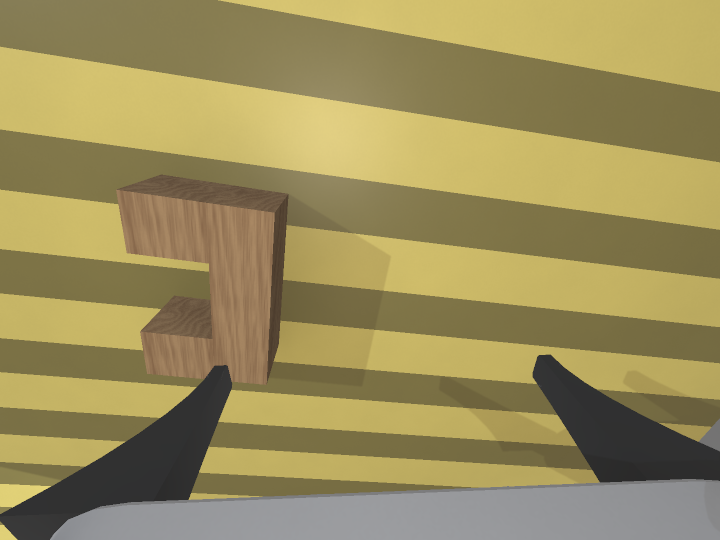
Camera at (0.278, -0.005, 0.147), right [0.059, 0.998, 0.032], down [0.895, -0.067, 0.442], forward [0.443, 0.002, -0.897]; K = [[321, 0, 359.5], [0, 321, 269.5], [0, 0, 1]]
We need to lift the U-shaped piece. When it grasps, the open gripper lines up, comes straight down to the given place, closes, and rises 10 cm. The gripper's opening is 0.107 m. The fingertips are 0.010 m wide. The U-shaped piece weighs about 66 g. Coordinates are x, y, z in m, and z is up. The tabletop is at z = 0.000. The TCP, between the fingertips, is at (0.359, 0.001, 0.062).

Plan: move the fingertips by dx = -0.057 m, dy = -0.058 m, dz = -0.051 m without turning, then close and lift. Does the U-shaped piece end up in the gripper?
No.

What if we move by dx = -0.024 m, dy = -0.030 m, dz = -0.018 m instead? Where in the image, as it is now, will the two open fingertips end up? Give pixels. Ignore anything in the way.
(147, 294) and (439, 286)

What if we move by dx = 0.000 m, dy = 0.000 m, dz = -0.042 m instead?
(260, 308) and (488, 301)

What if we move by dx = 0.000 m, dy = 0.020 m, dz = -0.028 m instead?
(298, 323) and (547, 316)
